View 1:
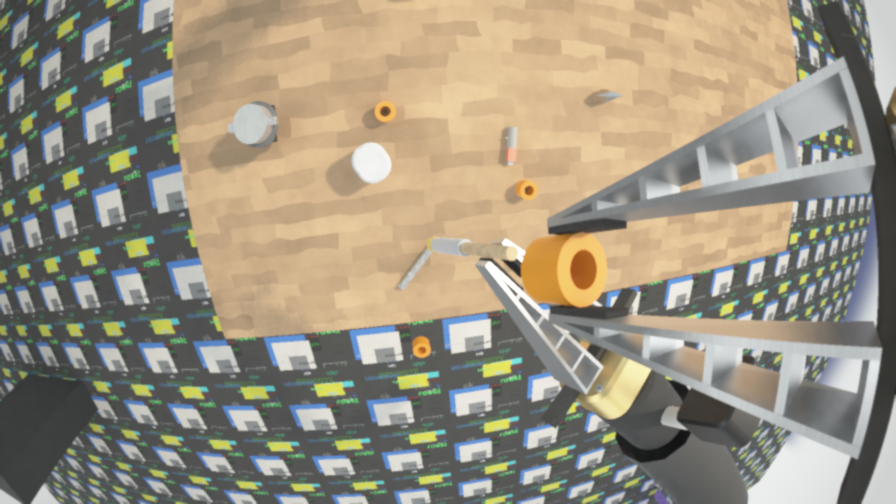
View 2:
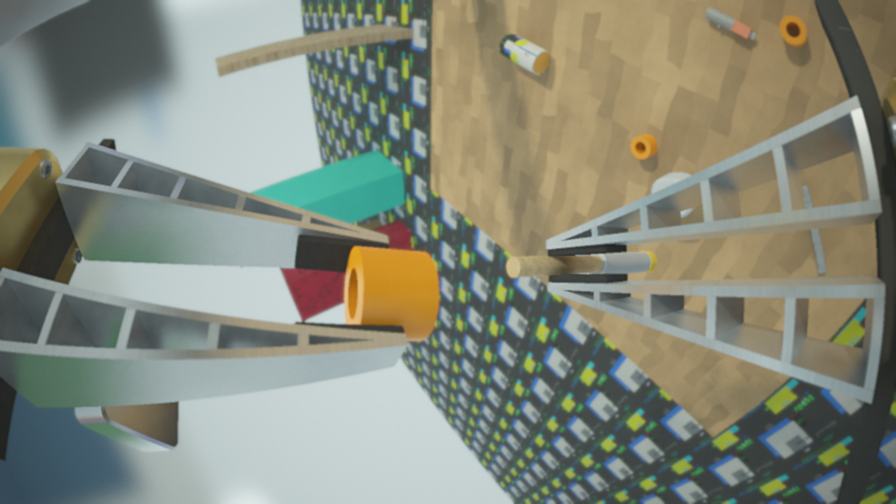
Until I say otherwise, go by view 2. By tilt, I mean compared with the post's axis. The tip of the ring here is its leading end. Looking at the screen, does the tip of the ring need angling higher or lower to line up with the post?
Higher
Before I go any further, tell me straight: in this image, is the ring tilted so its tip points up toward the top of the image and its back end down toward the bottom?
No
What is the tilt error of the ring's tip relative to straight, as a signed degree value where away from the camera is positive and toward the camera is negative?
-3.5°
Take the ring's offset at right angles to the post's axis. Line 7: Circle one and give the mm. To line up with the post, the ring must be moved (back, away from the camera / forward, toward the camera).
Forward, toward the camera, 3 mm
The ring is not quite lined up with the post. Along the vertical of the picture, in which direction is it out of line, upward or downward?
Downward
